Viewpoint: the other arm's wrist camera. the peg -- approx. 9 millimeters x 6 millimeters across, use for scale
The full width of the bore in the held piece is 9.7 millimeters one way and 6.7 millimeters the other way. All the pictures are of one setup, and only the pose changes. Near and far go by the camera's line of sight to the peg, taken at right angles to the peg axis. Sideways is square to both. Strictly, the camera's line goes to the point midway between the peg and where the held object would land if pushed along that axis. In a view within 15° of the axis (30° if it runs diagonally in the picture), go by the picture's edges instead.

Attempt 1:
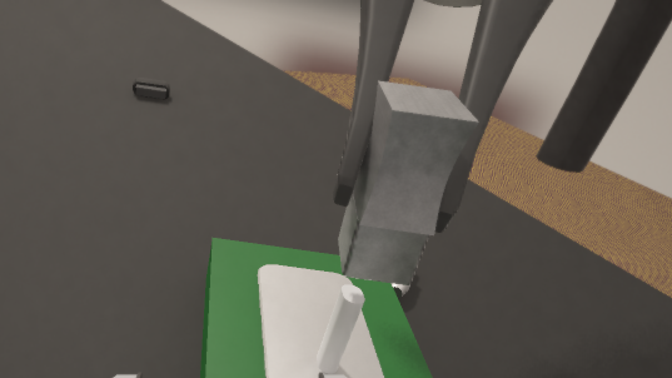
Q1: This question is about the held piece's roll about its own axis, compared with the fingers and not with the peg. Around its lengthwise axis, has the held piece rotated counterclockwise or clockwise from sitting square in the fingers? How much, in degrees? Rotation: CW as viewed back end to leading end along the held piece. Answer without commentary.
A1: Counterclockwise, 11°
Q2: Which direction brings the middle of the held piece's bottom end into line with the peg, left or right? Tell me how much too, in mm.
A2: Left, 2 mm

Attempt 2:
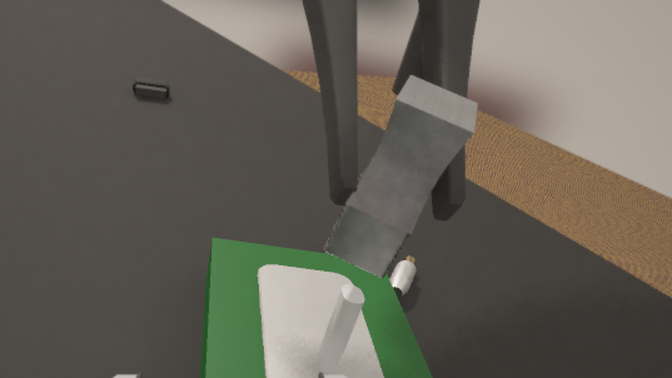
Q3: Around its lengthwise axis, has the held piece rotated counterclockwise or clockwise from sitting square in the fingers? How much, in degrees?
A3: Clockwise, 23°
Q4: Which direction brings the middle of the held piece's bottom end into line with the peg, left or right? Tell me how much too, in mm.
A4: Right, 3 mm

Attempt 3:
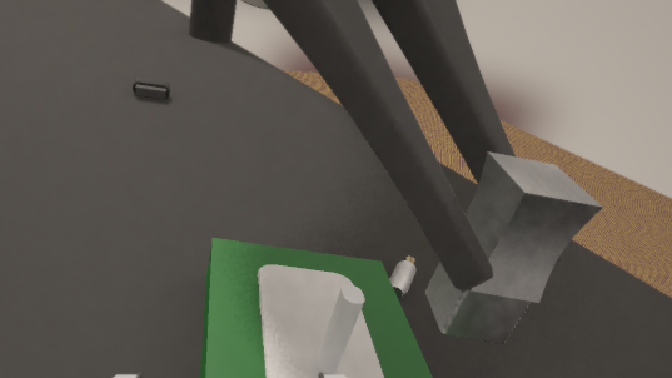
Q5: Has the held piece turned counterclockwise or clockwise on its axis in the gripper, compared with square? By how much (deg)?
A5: Clockwise, 32°
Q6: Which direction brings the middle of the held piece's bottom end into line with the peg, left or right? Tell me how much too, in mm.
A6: Left, 29 mm

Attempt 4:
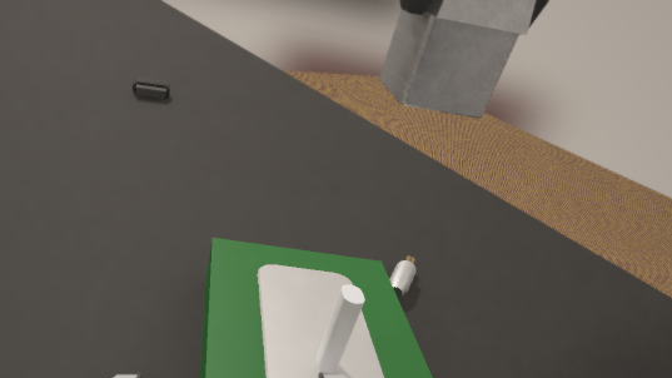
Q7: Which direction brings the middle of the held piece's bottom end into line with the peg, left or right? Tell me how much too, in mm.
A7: 0 mm

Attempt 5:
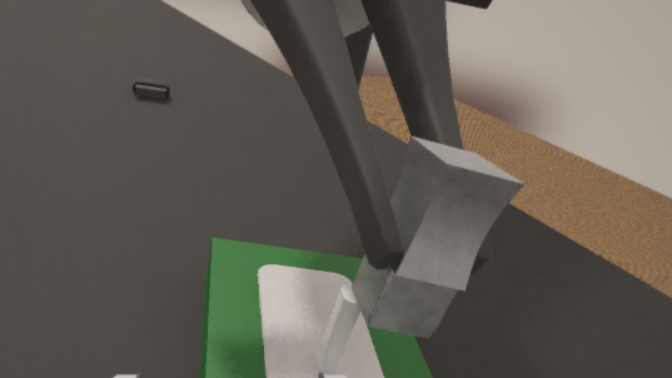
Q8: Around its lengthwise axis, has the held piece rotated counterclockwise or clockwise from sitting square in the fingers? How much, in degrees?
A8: Clockwise, 11°
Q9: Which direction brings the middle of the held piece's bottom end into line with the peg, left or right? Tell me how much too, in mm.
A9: Left, 10 mm

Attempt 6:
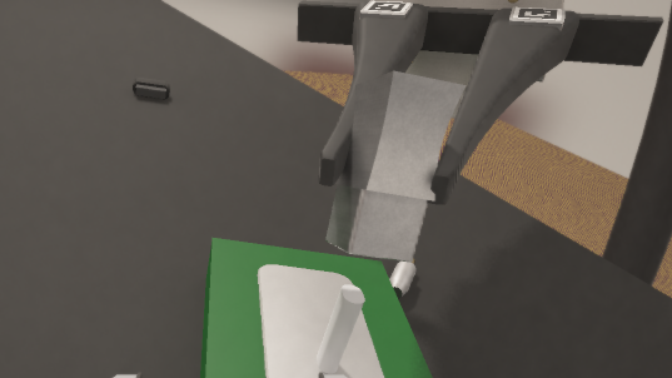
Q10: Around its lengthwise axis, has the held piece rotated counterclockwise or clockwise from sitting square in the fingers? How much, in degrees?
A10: Counterclockwise, 30°
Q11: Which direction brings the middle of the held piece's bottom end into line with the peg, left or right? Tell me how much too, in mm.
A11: Right, 1 mm

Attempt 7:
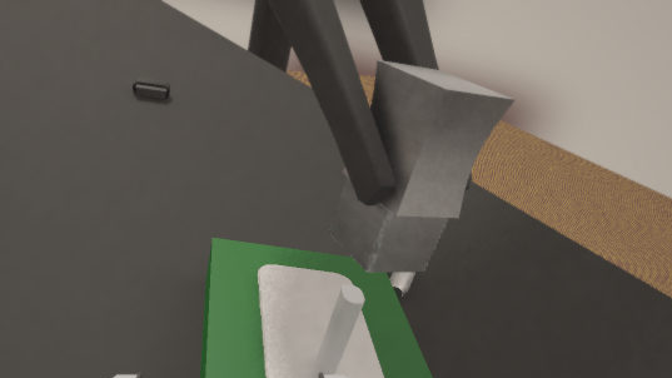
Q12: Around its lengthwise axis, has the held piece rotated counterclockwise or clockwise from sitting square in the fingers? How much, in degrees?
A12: 0°
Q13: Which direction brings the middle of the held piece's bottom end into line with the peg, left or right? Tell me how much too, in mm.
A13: Left, 1 mm

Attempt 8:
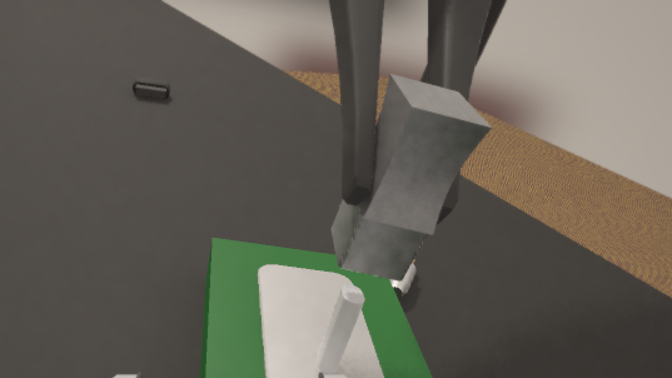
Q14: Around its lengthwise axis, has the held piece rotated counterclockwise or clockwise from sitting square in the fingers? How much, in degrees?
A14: 0°
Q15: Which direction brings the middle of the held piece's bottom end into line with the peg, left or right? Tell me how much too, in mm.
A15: Right, 1 mm
